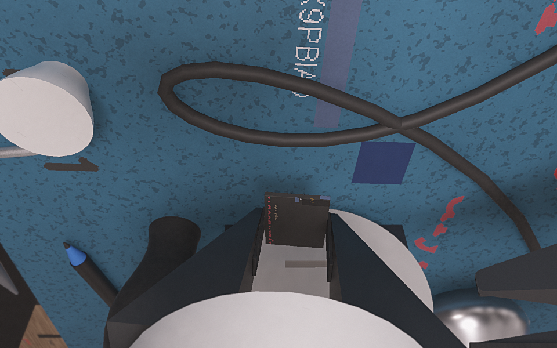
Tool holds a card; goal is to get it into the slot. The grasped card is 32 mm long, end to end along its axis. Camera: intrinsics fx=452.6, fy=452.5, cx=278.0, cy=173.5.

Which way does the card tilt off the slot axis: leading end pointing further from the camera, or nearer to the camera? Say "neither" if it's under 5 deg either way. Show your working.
If it were straight, the card would be seen about 36° from end-on
It's seen about 33° from end-on
Its rear end leans 36 - 33 = 3° nearer to the camera, so its leading end points further from the camera
Final answer: neither
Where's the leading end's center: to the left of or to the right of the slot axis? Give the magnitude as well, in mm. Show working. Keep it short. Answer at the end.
Leading end at [294, 244], slot at [314, 264]
Gap along the axis ≈ 13.1 mm
Pushed straight in, it lands at [293, 261]
Its miss has a component of 21.1 px to the left
Scale that way ≈ 2.3 px/mm
Offset = 21.1 / 2.3 = 9.2 mm
Final answer: left, 9.2 mm
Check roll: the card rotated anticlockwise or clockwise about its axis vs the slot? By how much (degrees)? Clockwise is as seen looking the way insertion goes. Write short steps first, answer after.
Across its leading end, its midline runs from [265, 242] to [323, 246]
Matched to the slot, that would run from [265, 244] to [323, 244]
So it's rolled about 6° clockwise
Final answer: clockwise, 6 deg
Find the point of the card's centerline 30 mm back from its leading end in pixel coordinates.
[297, 199]
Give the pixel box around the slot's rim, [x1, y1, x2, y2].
[284, 260, 343, 267]
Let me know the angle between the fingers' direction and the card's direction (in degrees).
68 deg
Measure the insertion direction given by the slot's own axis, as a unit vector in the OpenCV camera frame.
[-0.02, 0.70, 0.71]
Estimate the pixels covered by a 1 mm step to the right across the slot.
2.3
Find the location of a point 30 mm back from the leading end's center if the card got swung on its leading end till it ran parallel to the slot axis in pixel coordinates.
[298, 196]
